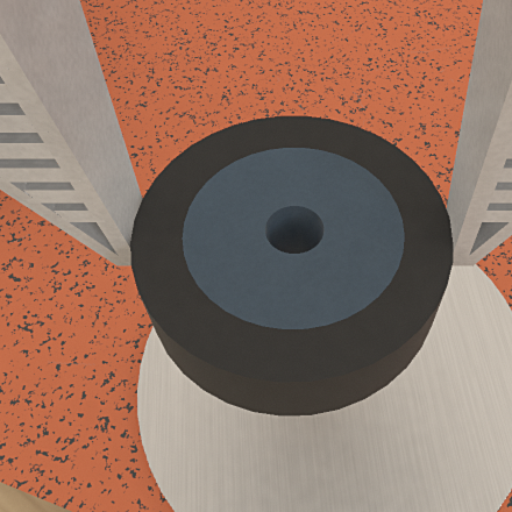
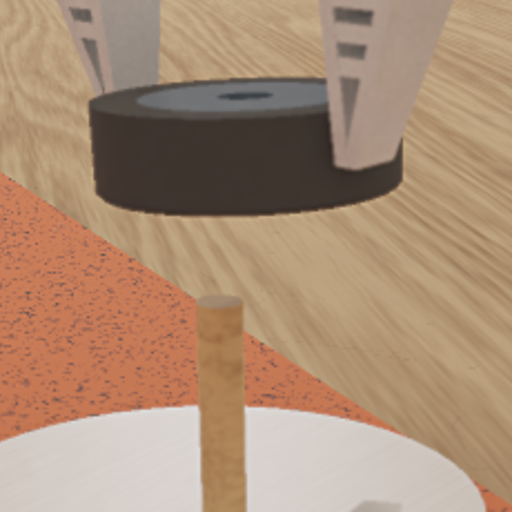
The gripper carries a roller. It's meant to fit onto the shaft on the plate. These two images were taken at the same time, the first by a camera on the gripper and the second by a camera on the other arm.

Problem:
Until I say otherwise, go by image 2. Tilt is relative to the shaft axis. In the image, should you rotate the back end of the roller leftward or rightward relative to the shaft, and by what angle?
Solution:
Rightward, 2°
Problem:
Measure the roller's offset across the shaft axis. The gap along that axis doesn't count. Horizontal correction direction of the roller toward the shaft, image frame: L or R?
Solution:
L
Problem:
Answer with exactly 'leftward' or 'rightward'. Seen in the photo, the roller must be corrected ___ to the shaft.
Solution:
leftward
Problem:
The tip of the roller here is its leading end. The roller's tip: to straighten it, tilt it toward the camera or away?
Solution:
Away, by 2°.
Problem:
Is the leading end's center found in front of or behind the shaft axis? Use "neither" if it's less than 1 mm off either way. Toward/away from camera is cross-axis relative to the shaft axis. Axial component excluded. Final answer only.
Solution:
behind
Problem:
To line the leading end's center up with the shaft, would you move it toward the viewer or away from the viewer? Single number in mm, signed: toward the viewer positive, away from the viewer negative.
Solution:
4.8
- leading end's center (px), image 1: (295, 277)
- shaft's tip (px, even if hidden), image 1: (302, 291)
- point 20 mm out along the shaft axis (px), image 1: (296, 233)
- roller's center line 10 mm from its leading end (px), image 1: (294, 244)
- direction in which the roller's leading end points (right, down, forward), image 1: [-0.05, 0.57, 0.82]
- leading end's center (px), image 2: (249, 187)
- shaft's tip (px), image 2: (219, 301)
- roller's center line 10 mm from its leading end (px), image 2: (246, 123)
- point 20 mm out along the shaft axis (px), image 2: (216, 176)
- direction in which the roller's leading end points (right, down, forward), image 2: [0.03, 0.94, 0.33]
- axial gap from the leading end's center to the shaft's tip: 17.2 mm
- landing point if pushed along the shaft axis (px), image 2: (251, 292)
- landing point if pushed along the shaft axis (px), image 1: (300, 322)
